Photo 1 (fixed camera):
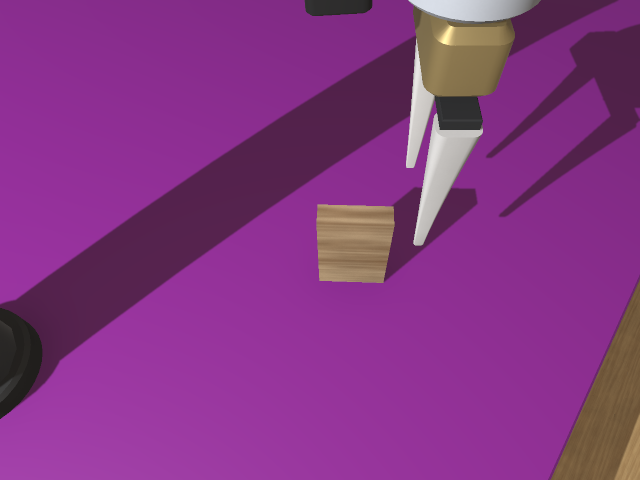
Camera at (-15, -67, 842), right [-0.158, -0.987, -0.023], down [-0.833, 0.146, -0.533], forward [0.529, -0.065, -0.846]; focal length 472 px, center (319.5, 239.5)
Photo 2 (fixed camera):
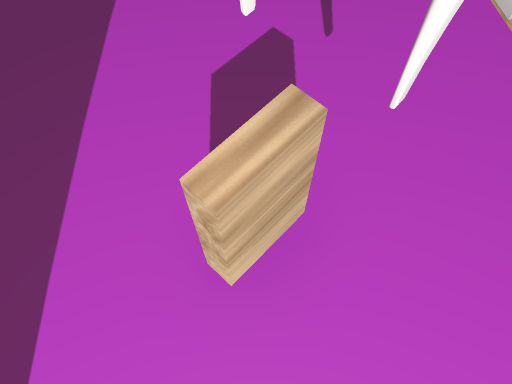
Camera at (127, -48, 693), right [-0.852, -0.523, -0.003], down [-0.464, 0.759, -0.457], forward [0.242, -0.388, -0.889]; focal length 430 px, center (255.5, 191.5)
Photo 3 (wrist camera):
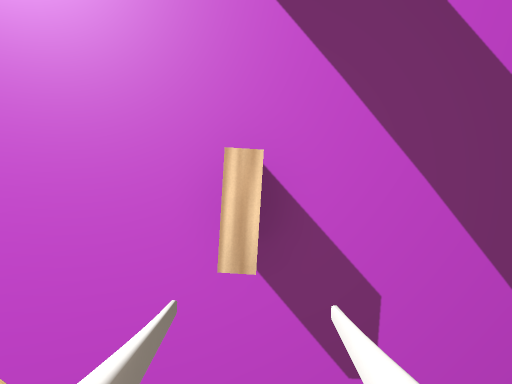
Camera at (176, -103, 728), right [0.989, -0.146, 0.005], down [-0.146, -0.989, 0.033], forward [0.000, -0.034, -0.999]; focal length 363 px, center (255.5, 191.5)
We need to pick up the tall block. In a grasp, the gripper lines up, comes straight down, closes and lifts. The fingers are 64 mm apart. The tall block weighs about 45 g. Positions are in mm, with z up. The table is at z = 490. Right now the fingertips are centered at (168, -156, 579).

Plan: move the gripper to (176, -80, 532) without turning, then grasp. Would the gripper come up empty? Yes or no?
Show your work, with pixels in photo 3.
Open fingertips: (189, 135) and (307, 139)
Their height above the table: 42 mm
Way in: clear.
Between the pads: nothing. They close 6 mm to the side of it.
Answer: Yes

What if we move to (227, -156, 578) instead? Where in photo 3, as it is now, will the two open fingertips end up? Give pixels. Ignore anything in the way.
(316, 286) and (469, 291)

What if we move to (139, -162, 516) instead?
(152, 285) and (260, 289)

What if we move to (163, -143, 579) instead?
(160, 278) and (314, 283)

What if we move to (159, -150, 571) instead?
(157, 289) and (303, 294)

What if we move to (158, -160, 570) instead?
(159, 313) and (305, 318)

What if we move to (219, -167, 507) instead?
(287, 270) and (391, 274)

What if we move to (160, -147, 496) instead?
(189, 249) and (288, 253)
